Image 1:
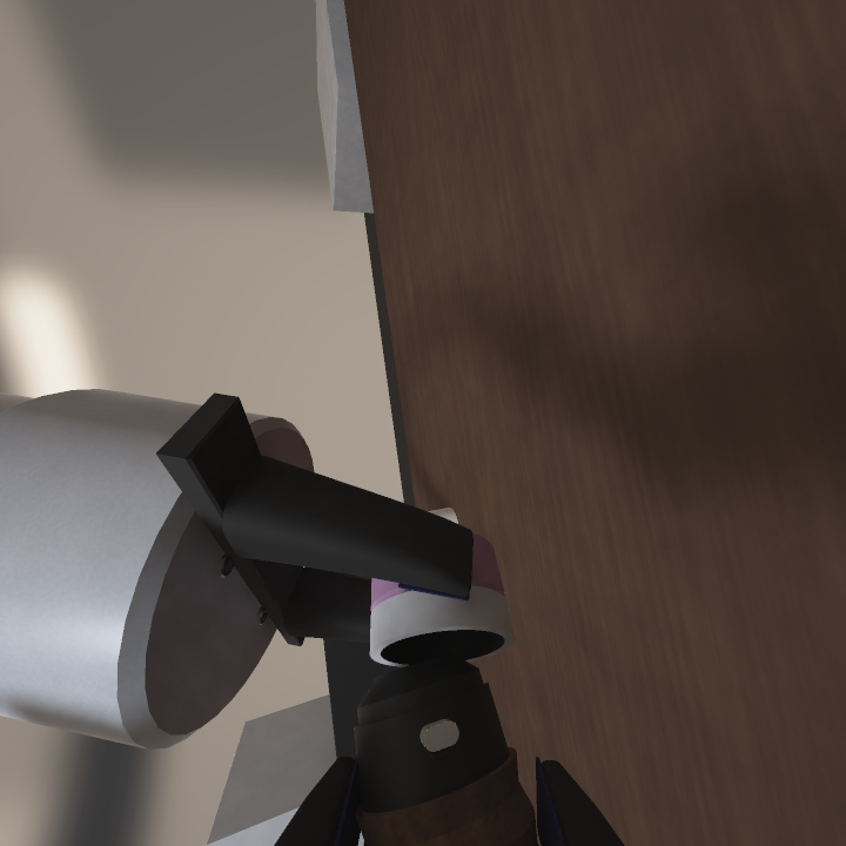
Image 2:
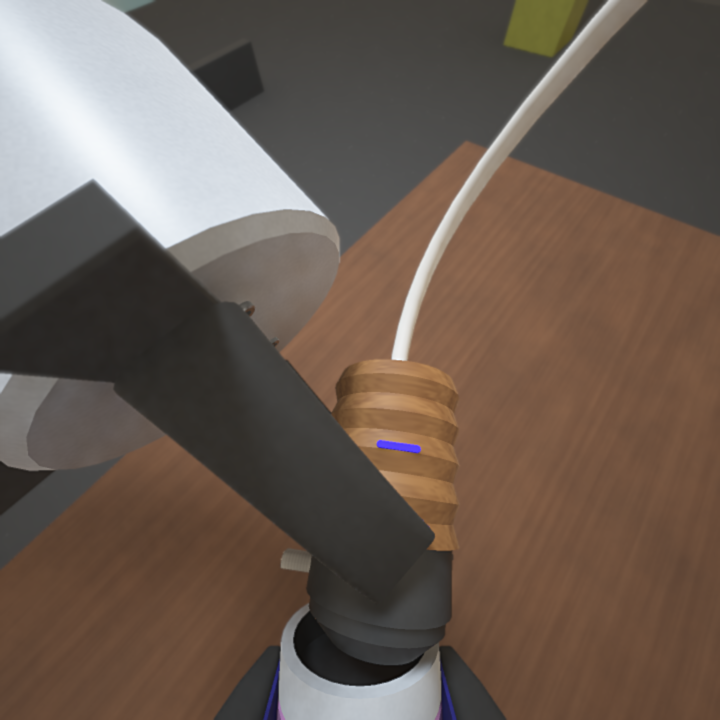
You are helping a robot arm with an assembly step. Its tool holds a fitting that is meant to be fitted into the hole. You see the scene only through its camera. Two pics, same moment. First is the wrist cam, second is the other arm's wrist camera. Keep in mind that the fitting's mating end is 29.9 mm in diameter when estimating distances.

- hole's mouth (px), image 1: (443,649)
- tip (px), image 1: (415,665)
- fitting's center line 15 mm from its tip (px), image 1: (431,745)
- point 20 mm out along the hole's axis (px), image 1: (454,762)
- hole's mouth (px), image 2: (359,630)
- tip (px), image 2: (373,639)
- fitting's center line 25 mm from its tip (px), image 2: (384,510)
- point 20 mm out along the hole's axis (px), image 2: (359,536)
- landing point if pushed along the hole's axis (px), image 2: (373,652)
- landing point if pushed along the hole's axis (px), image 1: (414,654)
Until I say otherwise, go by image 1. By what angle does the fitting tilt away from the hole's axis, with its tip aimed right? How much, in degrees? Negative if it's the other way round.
-10
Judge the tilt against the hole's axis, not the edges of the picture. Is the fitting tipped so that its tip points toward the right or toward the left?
Its tip points toward the left.
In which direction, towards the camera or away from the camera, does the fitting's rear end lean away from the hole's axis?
away
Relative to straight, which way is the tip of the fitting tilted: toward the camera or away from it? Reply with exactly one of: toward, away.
toward
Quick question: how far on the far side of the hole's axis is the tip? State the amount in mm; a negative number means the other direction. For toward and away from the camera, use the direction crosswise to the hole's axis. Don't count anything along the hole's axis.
2.1
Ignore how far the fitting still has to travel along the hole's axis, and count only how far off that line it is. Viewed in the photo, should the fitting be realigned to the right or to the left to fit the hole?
Right
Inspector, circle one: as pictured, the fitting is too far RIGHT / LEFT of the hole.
Left
